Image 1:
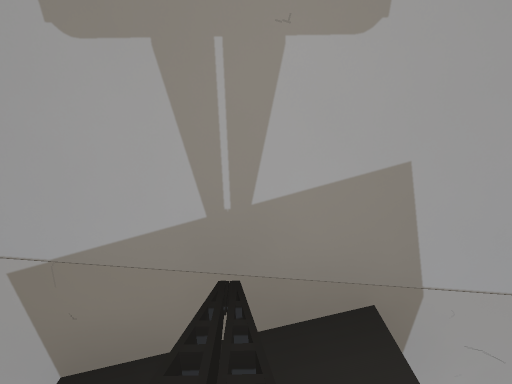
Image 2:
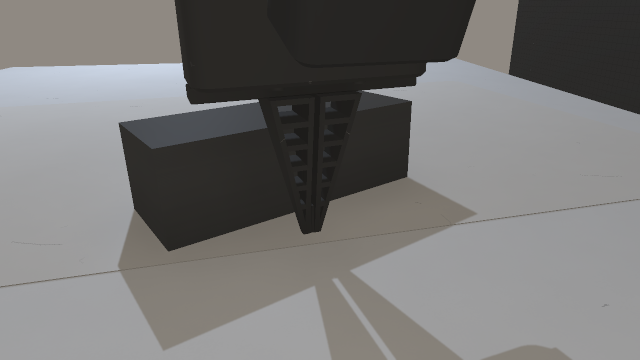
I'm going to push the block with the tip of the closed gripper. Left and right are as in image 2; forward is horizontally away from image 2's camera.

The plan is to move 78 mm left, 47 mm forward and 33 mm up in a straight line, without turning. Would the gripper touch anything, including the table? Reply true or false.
true
